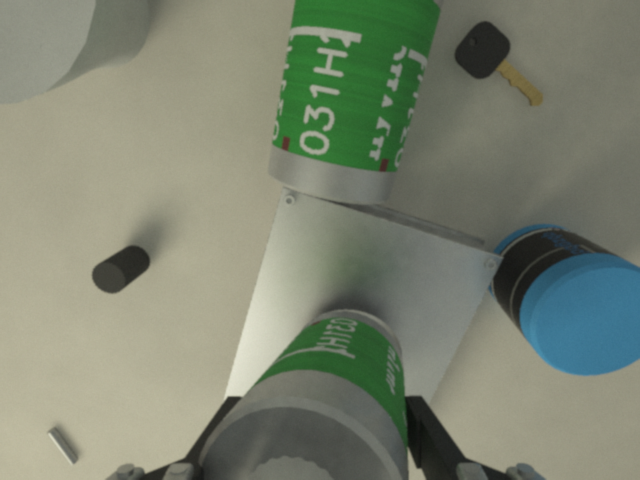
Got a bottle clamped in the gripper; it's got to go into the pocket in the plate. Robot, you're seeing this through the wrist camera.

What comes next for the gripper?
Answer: Tilt the bottle's tail end 8° right and 16° to the far side, pivoting on its leading end. Move the bottle 5.3 mm to the far side. Then push it straight in.
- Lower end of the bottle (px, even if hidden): x=345, y=366
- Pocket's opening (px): x=346, y=358
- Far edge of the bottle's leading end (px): x=343, y=418
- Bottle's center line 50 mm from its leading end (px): x=330, y=410
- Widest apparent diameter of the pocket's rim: 109 px
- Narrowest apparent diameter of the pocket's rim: 92 px
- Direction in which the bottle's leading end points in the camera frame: [0.19, -0.04, 0.98]
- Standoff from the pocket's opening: 15.0 mm
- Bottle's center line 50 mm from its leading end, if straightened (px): x=345, y=440
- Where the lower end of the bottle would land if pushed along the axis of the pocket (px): x=345, y=350
